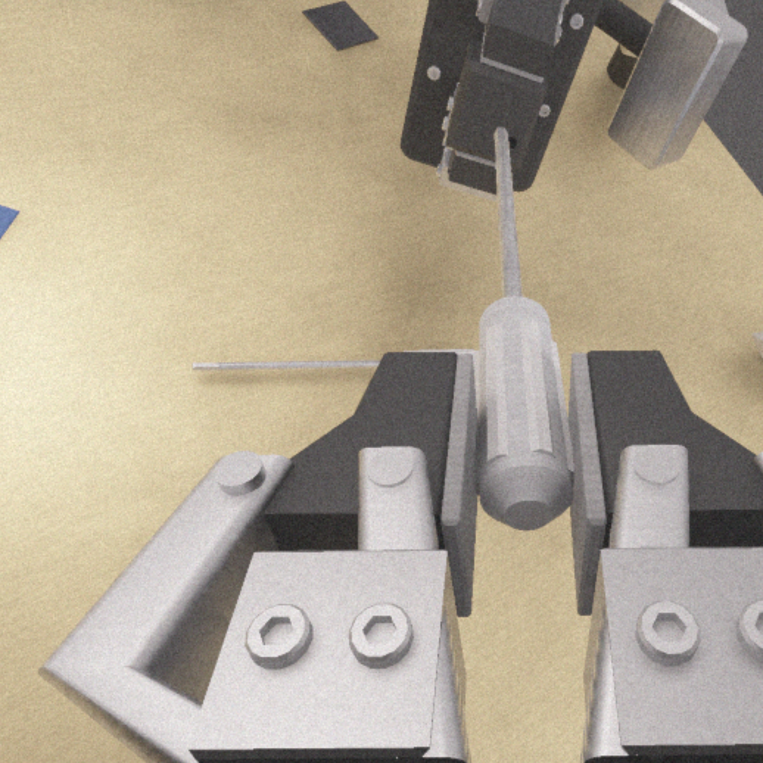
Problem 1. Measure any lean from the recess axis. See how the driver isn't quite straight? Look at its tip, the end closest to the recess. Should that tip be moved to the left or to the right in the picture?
Right

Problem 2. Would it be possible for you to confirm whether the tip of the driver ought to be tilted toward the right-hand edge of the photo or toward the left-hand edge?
It ought to be tilted toward the right-hand edge.

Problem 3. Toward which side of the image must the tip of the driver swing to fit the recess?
Right

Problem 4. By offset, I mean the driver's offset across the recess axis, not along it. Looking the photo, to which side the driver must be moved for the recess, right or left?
Right

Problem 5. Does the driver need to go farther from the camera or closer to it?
Farther from the camera, by 15 mm.
